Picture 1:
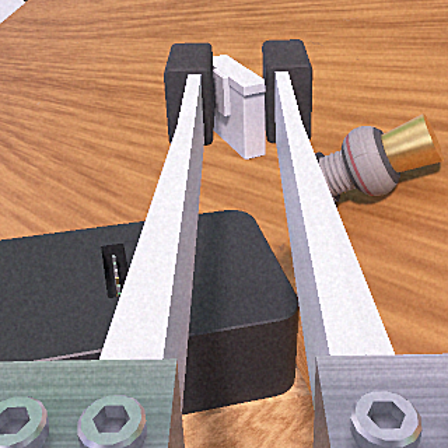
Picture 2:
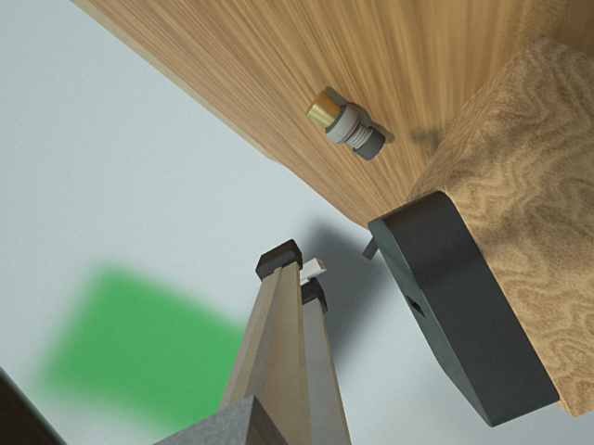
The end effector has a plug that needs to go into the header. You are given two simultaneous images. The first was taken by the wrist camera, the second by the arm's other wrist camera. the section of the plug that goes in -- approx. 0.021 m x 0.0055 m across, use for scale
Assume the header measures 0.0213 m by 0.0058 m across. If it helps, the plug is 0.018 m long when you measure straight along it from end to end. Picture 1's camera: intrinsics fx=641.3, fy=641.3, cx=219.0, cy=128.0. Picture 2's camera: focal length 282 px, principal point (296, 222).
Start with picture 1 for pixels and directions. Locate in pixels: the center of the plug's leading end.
(236, 140)
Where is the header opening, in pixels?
(116, 269)
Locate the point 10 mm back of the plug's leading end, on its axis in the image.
(235, 102)
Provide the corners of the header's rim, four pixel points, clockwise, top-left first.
(100, 246), (123, 243), (133, 294), (107, 298)
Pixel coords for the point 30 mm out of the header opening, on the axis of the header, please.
(106, 158)
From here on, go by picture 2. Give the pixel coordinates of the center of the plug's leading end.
(321, 264)
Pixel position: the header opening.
(414, 305)
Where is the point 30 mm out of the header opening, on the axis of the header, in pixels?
(349, 334)
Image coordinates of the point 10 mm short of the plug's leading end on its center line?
(302, 274)
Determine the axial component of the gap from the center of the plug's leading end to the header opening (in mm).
28
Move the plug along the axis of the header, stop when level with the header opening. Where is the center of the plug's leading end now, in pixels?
(377, 237)
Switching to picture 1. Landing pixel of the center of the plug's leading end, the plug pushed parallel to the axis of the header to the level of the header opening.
(235, 236)
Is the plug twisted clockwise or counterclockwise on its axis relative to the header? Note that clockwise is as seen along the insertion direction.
counterclockwise
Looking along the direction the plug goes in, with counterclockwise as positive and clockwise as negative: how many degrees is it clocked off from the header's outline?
10°
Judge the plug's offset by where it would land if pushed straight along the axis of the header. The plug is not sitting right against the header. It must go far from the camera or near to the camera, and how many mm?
Near to the camera, by 11 mm.
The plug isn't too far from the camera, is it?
Yes, it is.
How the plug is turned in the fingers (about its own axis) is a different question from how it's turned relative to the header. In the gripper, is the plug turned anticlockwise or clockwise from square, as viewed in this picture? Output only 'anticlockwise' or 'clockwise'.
anticlockwise
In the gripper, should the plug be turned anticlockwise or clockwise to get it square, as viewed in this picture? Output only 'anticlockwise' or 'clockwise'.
clockwise
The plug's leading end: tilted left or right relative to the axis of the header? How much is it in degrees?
2° right
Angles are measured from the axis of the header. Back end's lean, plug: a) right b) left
b
